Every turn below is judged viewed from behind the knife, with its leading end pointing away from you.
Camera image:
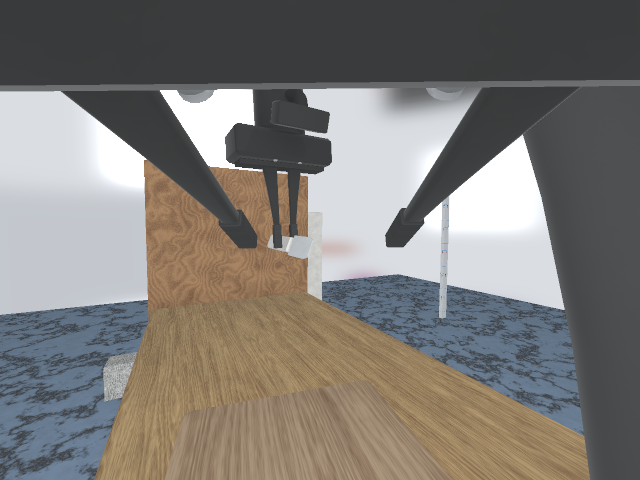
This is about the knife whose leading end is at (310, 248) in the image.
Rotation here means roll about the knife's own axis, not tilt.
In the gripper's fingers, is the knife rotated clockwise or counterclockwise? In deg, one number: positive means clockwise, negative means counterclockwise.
-23
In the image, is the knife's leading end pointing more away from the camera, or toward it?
toward
